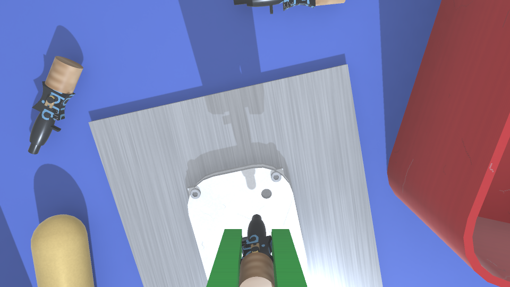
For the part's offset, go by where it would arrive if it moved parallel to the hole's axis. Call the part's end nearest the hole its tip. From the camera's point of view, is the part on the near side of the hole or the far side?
The far side.
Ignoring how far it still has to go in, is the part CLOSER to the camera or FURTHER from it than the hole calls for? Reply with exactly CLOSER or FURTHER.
FURTHER
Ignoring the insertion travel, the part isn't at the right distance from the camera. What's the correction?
Bring it closer to the camera.
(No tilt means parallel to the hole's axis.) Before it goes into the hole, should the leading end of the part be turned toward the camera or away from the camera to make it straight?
away
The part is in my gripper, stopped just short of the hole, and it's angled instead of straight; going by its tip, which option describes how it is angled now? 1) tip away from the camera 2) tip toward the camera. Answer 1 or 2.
2
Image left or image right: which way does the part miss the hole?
Image left
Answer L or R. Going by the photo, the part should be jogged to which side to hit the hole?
R
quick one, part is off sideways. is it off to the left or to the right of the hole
to the left
